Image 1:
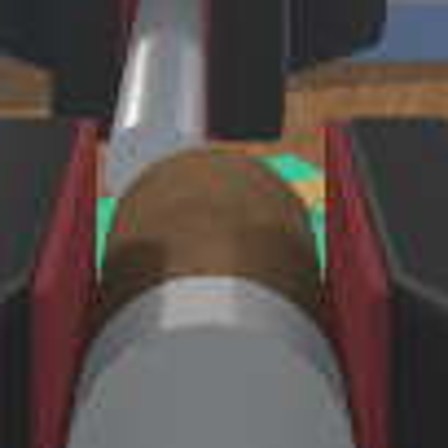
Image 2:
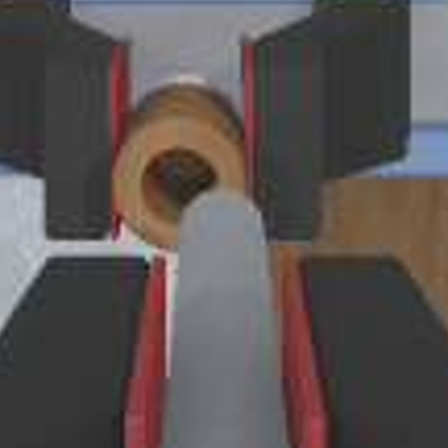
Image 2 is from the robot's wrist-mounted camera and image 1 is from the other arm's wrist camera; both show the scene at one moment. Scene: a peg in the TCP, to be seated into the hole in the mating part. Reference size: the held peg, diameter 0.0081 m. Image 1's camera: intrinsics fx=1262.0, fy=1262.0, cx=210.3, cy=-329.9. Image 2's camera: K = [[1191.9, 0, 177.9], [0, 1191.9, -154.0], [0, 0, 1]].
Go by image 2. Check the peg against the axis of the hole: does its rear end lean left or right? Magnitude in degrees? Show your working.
Tip at (222, 229)
30 mm back along its center line: (223, 365)
If it were straight, that would be at (223, 365)
The difference has a component of 0.7 px right
At about 13.72 px/mm, that's 0.7 / 13.72 = 0.1 mm
Its rear end leans asin(0.1 / 30) = 0° that way
Final answer: 0°
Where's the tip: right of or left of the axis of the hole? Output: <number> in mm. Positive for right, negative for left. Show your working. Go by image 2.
Tip at (222, 229), hole at (179, 186)
Gap along the axis ≈ 14.4 mm
Pushed straight in, it lands at (221, 186)
Its miss has a component of 42.4 px right
Scale that way ≈ 9.07 px/mm
Offset = 42.4 / 9.07 = 4.7 mm
Final answer: 4.7
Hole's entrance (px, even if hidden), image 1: (210, 250)
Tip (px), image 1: (153, 169)
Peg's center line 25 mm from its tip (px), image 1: (164, 72)
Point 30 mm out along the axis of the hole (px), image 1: (210, 104)
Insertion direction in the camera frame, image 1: [0.00, 0.00, -1.00]
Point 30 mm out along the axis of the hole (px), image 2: (167, 290)
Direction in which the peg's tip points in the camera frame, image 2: [0.03, -0.01, 1.00]
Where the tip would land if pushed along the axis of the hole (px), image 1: (144, 250)
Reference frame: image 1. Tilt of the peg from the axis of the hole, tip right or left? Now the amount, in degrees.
0°
